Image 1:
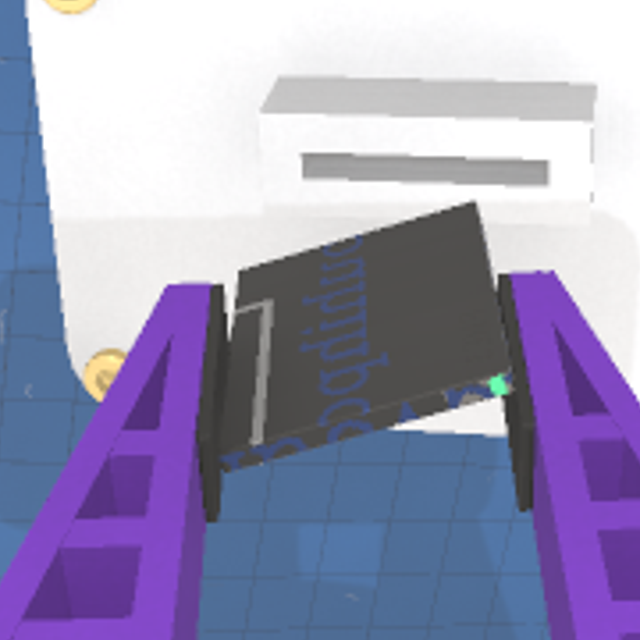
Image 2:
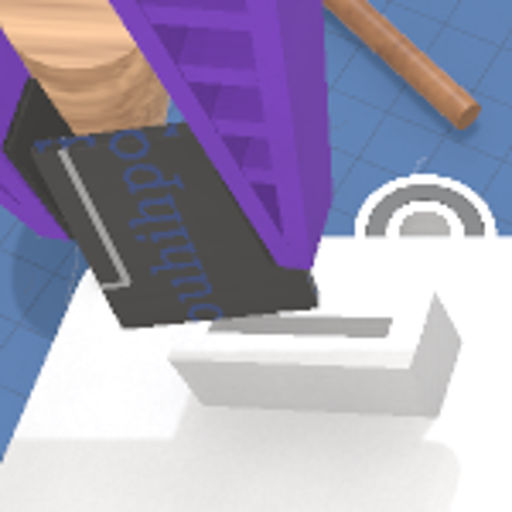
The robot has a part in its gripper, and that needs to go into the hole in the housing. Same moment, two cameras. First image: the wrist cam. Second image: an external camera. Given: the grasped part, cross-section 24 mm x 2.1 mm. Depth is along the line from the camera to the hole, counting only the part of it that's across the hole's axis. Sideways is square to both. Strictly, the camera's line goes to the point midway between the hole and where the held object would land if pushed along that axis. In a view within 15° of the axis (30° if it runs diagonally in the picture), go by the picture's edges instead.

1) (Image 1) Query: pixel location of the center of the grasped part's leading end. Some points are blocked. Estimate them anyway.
[359, 243]

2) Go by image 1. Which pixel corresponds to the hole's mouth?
[423, 169]

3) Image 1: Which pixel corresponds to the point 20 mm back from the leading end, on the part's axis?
[363, 346]

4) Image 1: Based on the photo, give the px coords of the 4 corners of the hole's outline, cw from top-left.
[301, 152], [549, 159], [548, 187], [302, 178]

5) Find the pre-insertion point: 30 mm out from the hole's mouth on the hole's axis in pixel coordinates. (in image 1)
[382, 317]

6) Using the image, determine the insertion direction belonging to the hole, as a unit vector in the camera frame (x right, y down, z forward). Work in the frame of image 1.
[0.15, -0.39, 0.91]

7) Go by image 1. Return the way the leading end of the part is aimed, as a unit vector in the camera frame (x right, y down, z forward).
[-0.01, -0.38, 0.93]

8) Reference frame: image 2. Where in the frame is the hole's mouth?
[298, 325]

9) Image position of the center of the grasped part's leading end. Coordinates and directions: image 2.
[220, 313]

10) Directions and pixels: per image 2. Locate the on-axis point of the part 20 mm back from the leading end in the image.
[173, 206]

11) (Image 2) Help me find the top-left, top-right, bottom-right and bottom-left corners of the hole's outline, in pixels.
[214, 313], [393, 317], [386, 338], [206, 332]

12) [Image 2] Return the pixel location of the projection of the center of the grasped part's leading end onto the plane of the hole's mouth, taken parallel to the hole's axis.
[248, 353]

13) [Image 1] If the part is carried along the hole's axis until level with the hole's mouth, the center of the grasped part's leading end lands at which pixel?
[371, 207]

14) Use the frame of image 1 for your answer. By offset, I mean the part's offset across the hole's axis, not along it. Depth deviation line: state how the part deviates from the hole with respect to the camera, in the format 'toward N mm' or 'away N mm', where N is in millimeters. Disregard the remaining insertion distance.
away 6 mm

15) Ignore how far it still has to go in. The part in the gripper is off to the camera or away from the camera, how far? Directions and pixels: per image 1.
Away from the camera, 6 mm.

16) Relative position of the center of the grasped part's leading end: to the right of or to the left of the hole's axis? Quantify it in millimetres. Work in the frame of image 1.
4 mm left

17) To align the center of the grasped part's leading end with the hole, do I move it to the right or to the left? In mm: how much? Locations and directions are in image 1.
4 mm right

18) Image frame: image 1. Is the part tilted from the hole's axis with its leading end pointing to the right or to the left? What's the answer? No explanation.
left

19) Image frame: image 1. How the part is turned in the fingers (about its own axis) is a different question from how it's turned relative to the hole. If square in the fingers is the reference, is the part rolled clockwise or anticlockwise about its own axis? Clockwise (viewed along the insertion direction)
anticlockwise

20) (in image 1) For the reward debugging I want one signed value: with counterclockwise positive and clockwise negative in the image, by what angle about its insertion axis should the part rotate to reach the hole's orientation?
-16.0°

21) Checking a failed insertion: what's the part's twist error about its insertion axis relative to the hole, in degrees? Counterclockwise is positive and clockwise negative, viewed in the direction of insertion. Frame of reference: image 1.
16.0°

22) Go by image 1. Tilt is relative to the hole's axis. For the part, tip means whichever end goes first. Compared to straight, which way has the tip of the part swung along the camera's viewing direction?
Away from the camera

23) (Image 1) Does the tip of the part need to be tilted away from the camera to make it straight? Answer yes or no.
no
